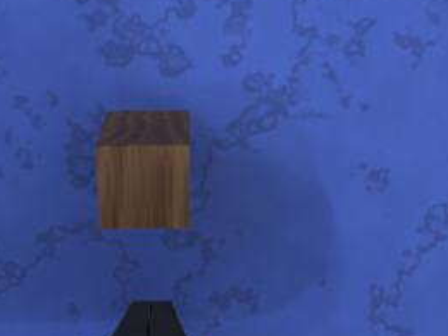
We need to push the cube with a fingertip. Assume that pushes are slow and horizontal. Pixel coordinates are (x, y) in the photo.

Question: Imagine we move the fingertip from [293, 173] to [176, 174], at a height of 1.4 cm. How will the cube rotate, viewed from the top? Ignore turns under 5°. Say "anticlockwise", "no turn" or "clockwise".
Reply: no turn
